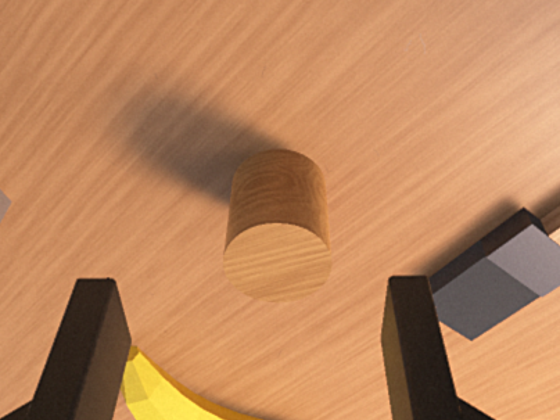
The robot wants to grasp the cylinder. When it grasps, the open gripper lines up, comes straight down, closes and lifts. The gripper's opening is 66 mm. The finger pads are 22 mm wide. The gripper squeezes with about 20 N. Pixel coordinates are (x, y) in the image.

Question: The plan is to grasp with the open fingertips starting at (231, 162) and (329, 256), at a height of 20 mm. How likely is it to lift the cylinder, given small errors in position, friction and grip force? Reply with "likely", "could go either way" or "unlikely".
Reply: likely
